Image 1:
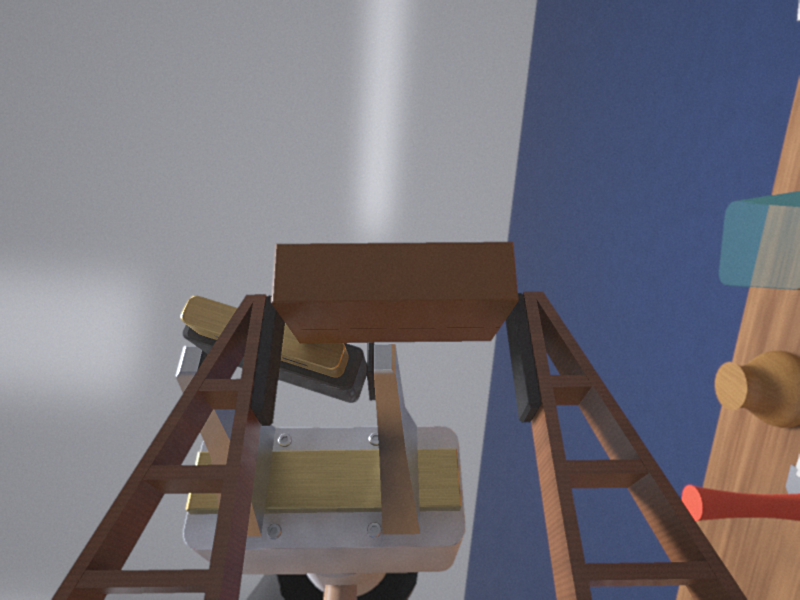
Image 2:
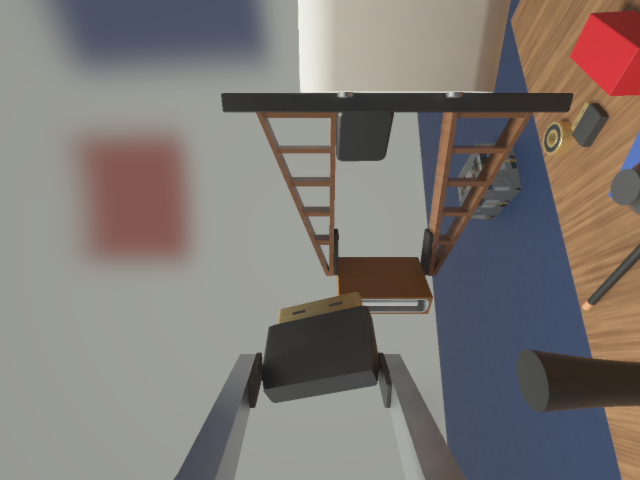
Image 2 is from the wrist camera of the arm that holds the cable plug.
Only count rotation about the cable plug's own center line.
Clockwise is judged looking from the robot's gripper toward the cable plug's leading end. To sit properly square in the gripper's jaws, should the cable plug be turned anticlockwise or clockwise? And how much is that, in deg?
clockwise, 18°
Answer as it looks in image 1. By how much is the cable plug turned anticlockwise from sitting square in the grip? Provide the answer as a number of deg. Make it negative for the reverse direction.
-18
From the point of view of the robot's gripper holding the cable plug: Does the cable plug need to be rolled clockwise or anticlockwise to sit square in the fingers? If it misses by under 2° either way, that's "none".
clockwise
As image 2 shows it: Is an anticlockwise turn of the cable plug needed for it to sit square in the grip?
no
